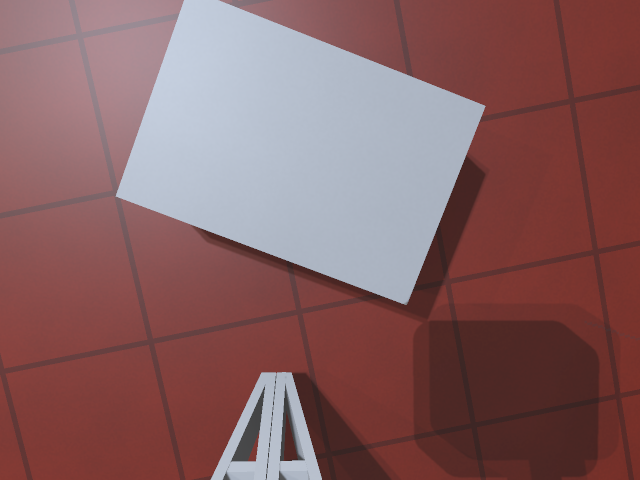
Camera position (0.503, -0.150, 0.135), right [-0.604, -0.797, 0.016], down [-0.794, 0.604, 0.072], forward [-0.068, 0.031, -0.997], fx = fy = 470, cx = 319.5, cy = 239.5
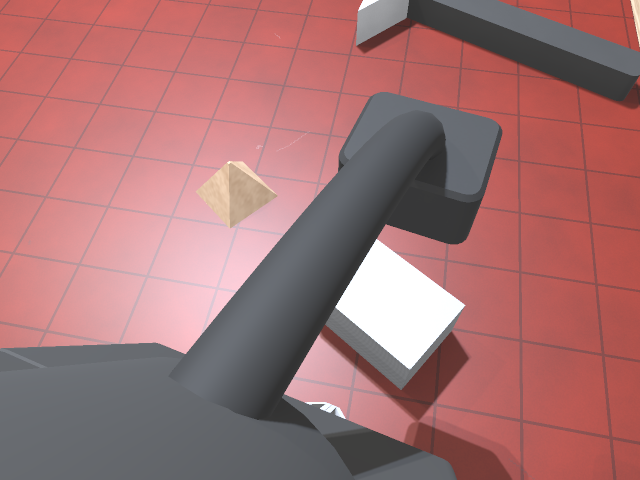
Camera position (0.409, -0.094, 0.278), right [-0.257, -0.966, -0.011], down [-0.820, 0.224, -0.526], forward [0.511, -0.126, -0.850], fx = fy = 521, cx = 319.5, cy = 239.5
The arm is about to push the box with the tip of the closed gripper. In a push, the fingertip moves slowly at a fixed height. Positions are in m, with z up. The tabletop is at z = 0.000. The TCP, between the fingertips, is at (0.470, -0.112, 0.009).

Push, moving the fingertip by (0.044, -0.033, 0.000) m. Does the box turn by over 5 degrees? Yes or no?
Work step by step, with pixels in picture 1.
The push goes from (277, 385) to (275, 185).
In picture 1, it goes mostly up.
The center of mass is at (302, 159).
The push's line passes left of the center of mass.
Pushing up, left of the center of mass, turns it clockwise.
Answer: Yes
